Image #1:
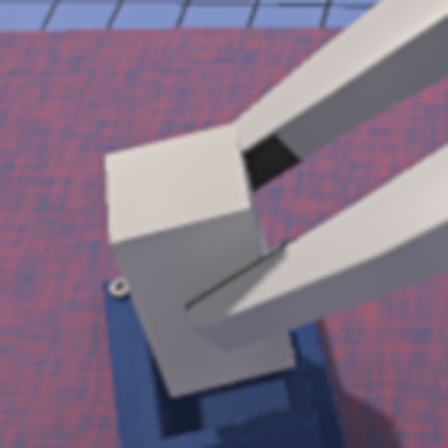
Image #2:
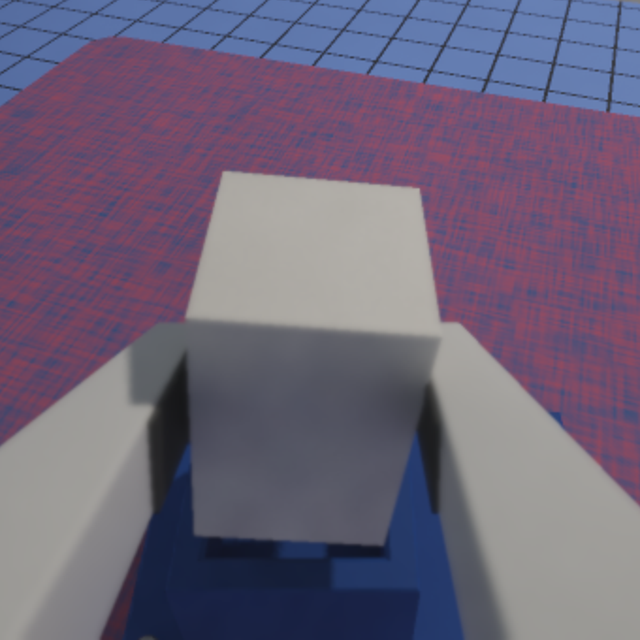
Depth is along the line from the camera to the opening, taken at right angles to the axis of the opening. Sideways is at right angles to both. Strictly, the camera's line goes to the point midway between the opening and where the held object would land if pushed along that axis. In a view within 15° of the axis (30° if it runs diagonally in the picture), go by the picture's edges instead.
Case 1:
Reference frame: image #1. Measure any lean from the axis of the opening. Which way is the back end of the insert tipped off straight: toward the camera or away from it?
The back end is tipped away from the camera.
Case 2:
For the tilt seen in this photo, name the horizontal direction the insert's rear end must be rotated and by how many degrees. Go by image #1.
Right, 2°
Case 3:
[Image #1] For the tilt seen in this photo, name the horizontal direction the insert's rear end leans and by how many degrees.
Left, 2°
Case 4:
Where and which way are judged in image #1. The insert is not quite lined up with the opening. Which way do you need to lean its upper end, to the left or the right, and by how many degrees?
To the right, 2°
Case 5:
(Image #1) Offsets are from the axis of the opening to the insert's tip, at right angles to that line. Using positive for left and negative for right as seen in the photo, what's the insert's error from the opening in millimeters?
-4.2 mm
